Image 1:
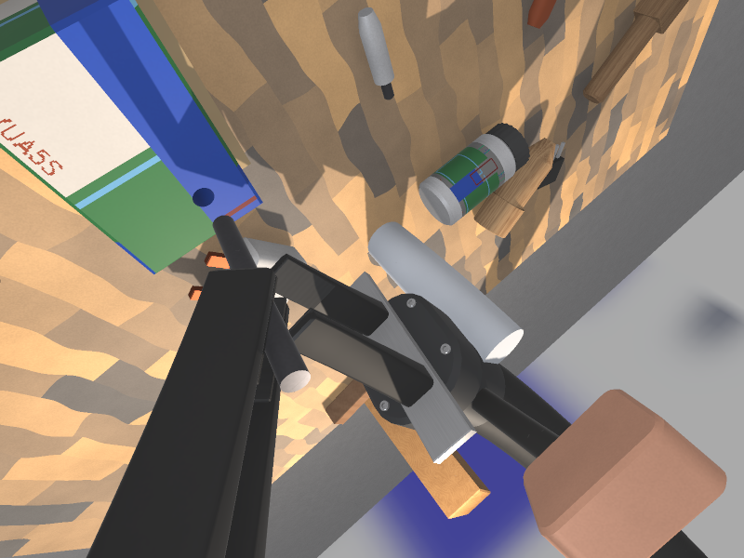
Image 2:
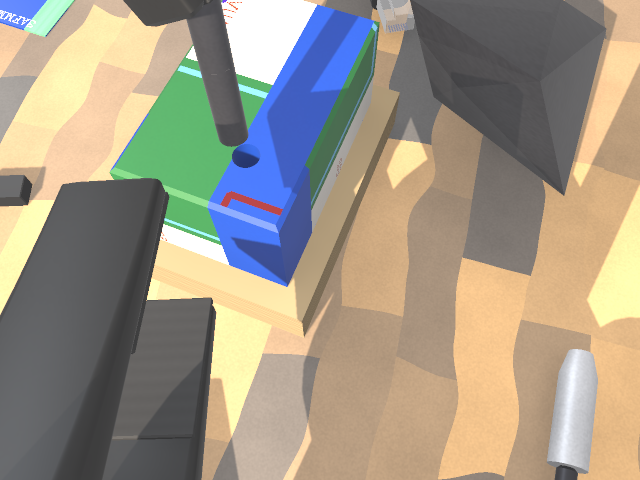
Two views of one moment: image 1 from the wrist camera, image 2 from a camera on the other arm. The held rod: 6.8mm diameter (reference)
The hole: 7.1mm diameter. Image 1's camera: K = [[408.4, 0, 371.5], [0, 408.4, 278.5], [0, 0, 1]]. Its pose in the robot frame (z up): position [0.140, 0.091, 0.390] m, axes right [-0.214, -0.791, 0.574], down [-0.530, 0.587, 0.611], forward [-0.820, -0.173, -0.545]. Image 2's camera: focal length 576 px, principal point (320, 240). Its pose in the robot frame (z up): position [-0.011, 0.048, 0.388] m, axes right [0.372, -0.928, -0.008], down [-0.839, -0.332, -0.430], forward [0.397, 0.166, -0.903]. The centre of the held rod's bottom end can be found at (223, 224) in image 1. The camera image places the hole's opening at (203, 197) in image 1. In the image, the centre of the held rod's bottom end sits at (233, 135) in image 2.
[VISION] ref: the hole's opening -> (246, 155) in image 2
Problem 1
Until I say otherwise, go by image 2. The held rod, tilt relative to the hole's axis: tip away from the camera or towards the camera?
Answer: Towards
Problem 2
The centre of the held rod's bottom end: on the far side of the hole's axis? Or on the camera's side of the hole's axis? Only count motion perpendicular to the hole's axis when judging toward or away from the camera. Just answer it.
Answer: Camera's side
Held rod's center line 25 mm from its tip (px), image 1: (244, 269)
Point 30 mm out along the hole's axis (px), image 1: (239, 249)
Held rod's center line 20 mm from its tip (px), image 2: (216, 63)
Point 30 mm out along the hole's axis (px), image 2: (227, 71)
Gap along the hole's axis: 12.8 mm
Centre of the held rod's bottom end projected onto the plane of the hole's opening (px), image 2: (241, 166)
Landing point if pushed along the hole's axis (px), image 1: (209, 204)
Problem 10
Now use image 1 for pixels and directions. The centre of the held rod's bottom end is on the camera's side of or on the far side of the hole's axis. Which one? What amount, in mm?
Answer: 3.3 mm to the far side
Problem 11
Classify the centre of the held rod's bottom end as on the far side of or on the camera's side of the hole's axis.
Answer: Far side
